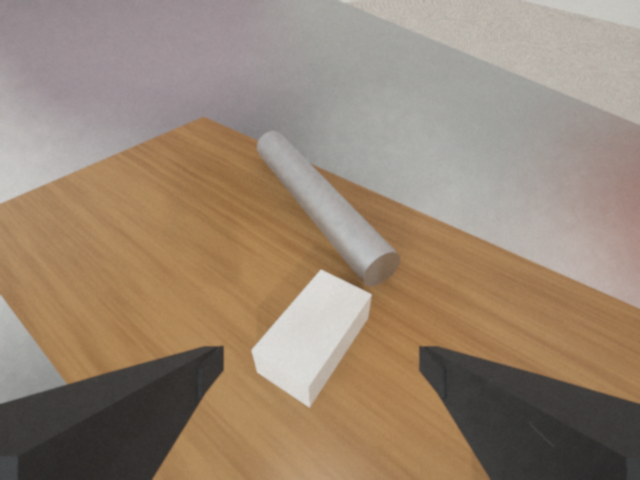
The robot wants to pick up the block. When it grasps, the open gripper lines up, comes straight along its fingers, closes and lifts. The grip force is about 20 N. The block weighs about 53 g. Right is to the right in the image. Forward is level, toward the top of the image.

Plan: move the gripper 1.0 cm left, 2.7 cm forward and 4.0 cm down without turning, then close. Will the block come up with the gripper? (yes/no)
yes

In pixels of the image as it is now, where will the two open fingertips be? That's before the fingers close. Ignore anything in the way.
[228, 349] and [377, 349]

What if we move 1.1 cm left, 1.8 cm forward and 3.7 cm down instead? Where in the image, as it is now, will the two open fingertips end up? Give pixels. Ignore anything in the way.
[222, 361] and [377, 361]

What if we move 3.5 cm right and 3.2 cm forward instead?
[306, 298] and [476, 298]
